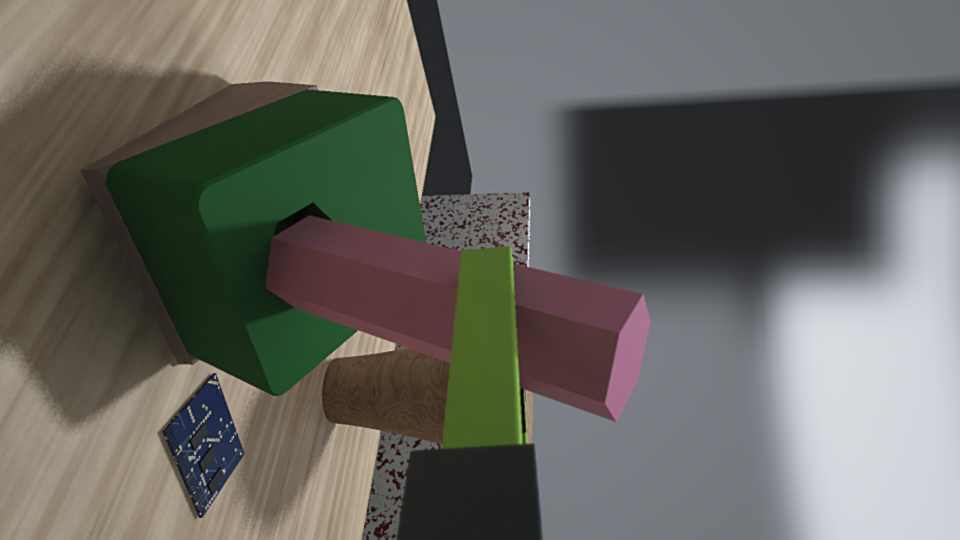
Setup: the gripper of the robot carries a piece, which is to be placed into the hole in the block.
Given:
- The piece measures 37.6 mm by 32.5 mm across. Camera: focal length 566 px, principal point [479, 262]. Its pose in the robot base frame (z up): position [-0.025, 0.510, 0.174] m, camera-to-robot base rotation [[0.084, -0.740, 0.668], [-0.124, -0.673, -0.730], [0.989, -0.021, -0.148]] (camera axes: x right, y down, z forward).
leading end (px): [302, 262]
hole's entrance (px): [306, 249]
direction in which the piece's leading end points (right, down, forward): [-0.85, -0.20, 0.49]
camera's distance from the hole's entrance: 23.6 cm
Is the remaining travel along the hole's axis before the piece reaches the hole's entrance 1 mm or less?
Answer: yes
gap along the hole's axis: 0.000 m
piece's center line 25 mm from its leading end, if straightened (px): [348, 276]
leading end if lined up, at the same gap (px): [306, 249]
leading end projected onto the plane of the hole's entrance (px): [301, 262]
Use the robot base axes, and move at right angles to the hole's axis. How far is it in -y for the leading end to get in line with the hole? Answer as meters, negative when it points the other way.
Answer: -0.003
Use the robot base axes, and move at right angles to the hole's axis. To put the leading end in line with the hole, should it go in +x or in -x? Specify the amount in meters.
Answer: 0.004 m +x
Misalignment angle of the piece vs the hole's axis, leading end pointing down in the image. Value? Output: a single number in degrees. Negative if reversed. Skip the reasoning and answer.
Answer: 0
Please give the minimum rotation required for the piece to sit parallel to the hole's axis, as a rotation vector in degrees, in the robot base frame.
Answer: [0, 0, 0]
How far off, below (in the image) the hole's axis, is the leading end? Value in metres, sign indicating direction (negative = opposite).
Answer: 0.005
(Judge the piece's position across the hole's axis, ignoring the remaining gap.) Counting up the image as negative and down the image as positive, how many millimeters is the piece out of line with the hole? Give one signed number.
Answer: +5 mm
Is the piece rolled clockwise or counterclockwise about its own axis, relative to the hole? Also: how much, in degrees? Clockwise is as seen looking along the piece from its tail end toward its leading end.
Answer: 0°
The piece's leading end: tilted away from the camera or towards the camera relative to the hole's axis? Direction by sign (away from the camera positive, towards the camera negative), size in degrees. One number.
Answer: 0
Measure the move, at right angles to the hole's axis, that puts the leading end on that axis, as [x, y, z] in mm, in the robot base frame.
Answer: [4.3, 3.0, 1.6]
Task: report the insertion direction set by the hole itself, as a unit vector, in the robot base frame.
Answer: [0.41, -0.11, -0.90]
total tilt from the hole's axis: 0°
